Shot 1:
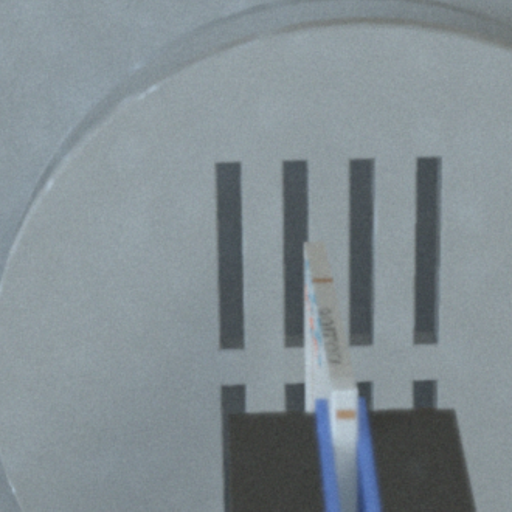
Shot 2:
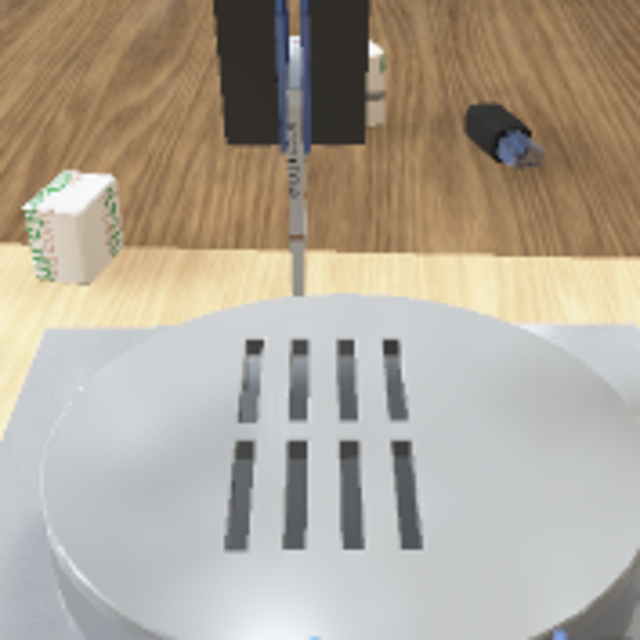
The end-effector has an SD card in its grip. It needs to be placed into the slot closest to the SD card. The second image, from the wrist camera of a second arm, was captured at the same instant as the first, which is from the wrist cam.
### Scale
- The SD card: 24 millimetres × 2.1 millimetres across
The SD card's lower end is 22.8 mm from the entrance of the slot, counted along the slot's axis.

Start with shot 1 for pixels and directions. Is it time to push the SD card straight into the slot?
Yes. It's lined up and straight, so guide it straight in.
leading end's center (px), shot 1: (314, 343)
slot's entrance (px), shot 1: (296, 256)
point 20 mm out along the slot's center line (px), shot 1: (309, 331)
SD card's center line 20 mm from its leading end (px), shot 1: (332, 442)
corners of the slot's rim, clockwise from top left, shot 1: (283, 161), (308, 161), (309, 347), (285, 348)
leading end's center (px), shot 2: (299, 259)
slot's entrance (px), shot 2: (299, 377)
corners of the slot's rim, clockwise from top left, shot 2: (291, 339), (309, 339), (307, 421), (288, 421)
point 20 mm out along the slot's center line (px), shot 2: (297, 274)
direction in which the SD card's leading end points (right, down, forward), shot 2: [0.01, 0.84, 0.54]
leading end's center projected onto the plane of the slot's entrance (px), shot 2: (301, 378)
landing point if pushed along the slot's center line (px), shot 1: (299, 257)
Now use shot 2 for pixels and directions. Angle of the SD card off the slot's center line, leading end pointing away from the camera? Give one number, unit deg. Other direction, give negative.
0
